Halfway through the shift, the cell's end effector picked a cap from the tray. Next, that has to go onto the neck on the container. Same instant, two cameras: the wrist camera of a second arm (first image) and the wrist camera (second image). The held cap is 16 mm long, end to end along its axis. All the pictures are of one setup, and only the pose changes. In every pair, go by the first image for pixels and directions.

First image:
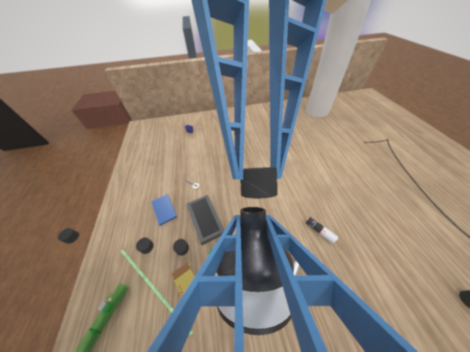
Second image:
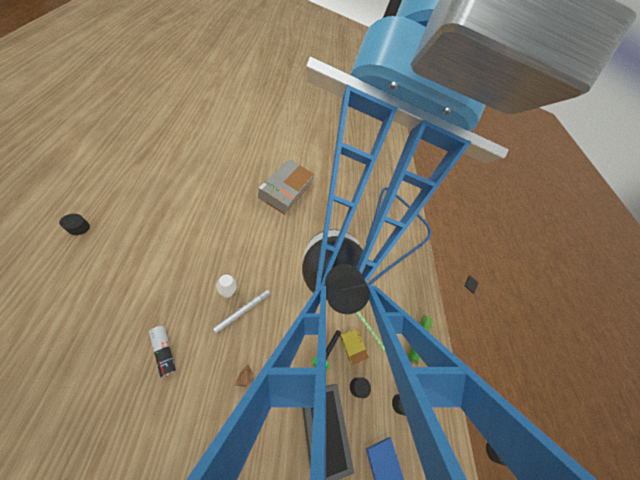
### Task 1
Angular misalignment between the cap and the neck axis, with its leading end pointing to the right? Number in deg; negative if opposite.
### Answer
1.7
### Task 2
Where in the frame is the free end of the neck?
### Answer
[253, 209]

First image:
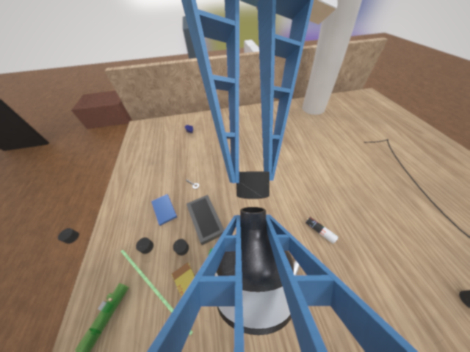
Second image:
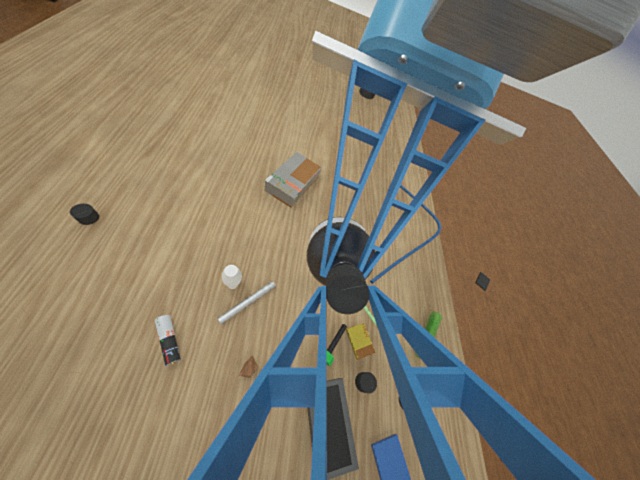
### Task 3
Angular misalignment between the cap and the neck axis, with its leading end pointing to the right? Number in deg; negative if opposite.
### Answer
0.0
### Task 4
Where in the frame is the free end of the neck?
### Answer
[253, 209]
